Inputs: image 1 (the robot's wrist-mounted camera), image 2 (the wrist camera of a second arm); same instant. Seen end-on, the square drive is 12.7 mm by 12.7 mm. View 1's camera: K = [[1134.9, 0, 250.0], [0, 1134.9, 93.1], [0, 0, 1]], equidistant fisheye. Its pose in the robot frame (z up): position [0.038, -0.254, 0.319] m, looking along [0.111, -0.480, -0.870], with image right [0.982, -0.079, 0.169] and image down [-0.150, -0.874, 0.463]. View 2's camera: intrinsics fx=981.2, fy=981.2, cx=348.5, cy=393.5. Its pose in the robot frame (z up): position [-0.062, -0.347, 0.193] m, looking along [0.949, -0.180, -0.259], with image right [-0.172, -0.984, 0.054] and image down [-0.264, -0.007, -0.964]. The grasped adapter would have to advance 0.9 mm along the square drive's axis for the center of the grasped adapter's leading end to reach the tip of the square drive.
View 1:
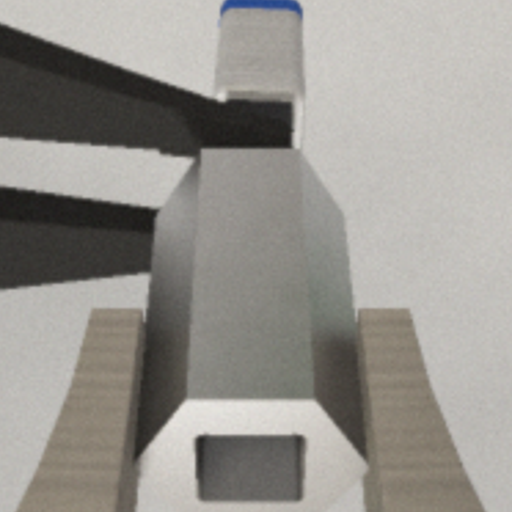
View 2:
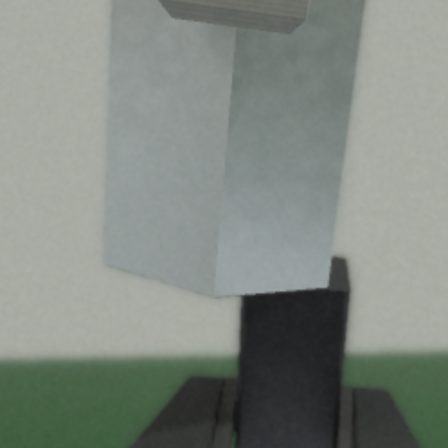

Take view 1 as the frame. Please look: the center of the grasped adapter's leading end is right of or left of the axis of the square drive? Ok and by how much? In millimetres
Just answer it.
0.7 mm left

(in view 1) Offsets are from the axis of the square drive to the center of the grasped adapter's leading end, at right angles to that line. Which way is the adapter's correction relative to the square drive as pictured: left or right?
Right

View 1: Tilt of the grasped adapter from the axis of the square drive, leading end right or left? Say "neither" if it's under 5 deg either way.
neither

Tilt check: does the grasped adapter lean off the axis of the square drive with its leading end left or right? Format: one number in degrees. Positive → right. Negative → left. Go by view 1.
-1

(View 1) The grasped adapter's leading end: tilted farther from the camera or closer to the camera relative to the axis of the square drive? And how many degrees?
3 deg closer

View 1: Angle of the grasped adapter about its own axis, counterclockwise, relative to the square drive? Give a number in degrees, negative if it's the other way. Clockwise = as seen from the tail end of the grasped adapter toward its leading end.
2

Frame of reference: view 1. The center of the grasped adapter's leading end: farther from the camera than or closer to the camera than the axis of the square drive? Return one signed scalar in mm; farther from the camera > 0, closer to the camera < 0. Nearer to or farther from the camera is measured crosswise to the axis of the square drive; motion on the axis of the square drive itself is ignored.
-9.2

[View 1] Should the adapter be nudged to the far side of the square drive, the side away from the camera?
Yes
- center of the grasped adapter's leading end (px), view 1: (250, 214)
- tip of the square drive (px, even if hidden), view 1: (253, 258)
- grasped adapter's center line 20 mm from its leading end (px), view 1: (250, 302)
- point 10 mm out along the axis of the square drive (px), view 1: (252, 298)
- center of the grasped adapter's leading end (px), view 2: (218, 258)
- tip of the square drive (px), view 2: (296, 269)
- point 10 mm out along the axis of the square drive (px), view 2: (302, 186)
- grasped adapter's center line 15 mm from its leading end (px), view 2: (229, 129)
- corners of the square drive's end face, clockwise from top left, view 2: (245, 249), (347, 256), (352, 291), (240, 284)
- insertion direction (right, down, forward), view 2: [-0.09, 0.90, 0.44]
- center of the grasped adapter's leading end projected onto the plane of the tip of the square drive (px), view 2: (218, 266)
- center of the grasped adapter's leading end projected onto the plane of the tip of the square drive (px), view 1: (250, 211)

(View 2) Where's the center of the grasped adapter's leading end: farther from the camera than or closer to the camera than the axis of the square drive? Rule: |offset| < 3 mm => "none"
none

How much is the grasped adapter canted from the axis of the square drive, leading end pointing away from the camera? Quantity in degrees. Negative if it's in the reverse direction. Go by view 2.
-1
